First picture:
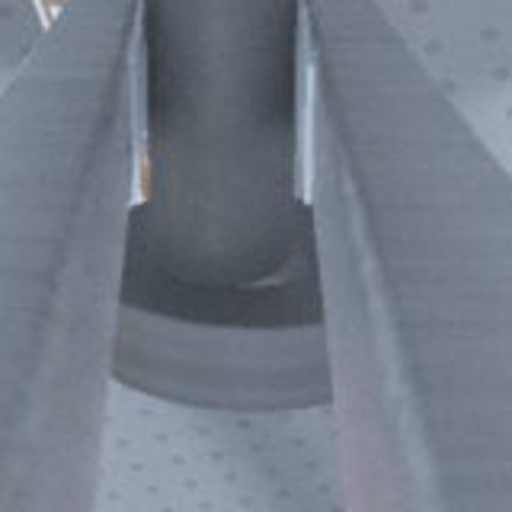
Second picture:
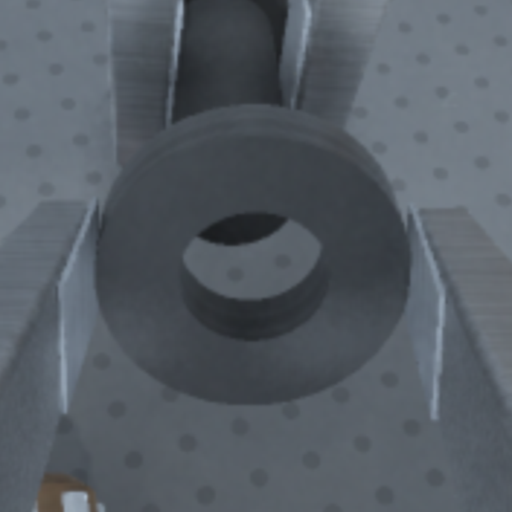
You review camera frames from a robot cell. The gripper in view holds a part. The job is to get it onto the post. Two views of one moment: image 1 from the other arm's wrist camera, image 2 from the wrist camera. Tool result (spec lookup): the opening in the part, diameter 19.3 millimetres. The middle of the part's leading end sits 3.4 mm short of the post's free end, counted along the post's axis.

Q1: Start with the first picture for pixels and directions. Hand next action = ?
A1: Tilt the part's back end 2° to the right and 7° further from the camera, pivoting on its leading end. Move the part 0.0026 m to the left and 0.0046 m nearer to the camera. Then slide it straight on.
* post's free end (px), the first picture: (221, 246)
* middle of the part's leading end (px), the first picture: (243, 251)
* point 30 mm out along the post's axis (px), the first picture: (221, 462)
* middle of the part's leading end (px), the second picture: (251, 239)
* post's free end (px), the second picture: (234, 196)
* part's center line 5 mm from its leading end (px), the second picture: (252, 259)
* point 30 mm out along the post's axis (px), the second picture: (247, 351)
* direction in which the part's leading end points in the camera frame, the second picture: [-0.04, -0.42, 0.91]
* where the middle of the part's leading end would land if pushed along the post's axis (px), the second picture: (249, 224)
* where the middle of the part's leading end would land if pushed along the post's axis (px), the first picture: (243, 226)
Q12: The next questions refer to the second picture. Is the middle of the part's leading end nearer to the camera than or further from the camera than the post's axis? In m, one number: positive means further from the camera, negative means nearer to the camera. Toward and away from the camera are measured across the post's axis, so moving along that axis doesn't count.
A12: 0.0050
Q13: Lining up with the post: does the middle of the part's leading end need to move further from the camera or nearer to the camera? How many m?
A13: 0.0050 m nearer
